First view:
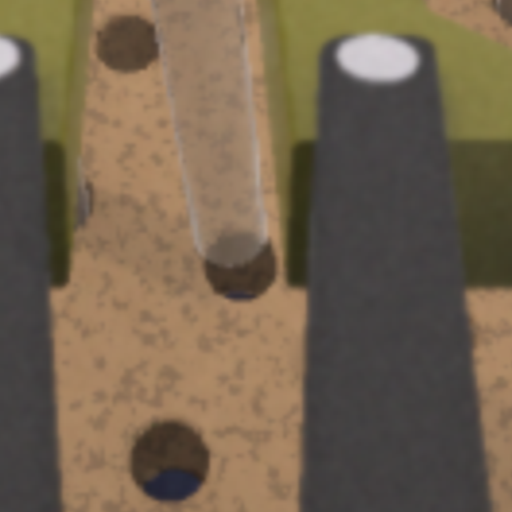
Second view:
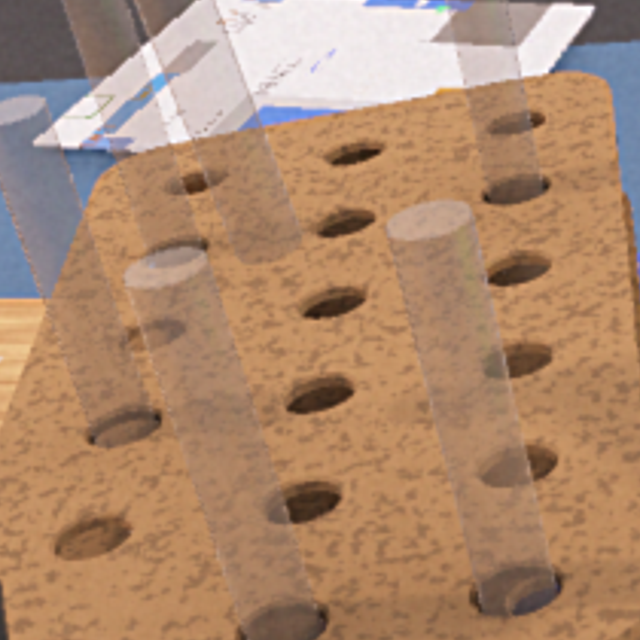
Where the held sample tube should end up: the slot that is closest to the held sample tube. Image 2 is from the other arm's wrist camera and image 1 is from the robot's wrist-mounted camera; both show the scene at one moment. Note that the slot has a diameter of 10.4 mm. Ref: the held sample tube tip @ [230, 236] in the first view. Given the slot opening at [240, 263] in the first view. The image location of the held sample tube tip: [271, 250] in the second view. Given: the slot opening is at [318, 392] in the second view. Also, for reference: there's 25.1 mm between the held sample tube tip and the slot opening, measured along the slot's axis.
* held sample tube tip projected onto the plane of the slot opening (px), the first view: [229, 314]
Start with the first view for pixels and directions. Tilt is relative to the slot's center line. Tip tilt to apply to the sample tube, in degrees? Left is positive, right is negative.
+4.4°
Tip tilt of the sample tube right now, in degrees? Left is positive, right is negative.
-4.4°
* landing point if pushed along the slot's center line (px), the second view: [320, 418]
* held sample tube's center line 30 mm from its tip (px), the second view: [185, 26]
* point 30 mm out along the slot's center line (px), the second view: [260, 193]
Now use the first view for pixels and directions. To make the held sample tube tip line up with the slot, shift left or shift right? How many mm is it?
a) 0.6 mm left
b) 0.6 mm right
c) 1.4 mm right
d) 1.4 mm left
c
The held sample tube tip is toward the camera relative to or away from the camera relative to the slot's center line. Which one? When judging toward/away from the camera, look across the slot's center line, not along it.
toward
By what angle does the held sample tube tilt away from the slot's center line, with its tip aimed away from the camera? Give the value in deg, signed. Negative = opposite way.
-4.0
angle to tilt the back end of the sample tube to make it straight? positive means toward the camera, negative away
+4.0°
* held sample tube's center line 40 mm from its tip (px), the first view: [203, 47]
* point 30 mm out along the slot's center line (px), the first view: [243, 163]
